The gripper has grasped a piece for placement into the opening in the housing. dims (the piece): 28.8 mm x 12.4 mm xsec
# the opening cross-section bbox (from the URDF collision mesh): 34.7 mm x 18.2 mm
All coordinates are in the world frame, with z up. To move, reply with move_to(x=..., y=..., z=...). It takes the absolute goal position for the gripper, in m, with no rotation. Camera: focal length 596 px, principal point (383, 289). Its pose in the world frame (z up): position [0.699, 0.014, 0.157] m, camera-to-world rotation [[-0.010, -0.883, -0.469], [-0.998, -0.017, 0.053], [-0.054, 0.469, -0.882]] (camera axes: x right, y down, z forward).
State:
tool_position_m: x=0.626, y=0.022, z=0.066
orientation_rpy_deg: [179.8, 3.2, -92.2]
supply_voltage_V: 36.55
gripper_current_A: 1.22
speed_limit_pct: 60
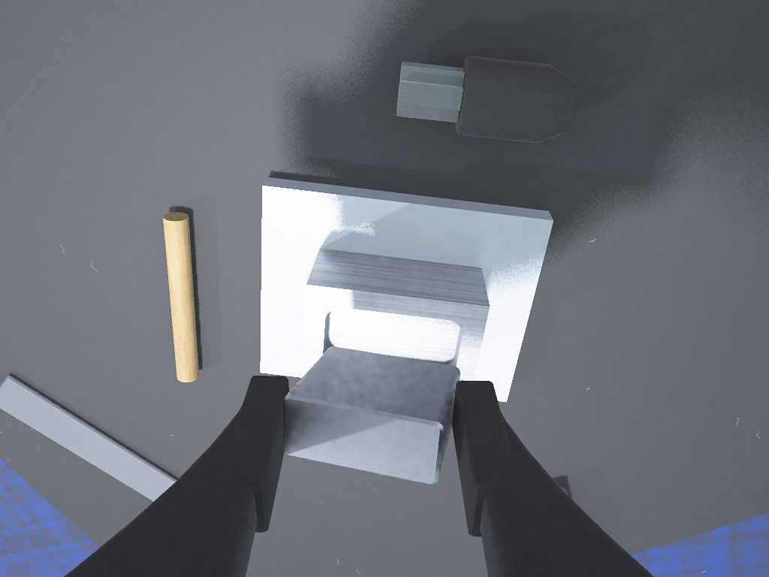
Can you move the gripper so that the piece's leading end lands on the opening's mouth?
move_to(x=0.619, y=0.023, z=0.042)

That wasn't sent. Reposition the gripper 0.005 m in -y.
move_to(x=0.626, y=0.017, z=0.066)
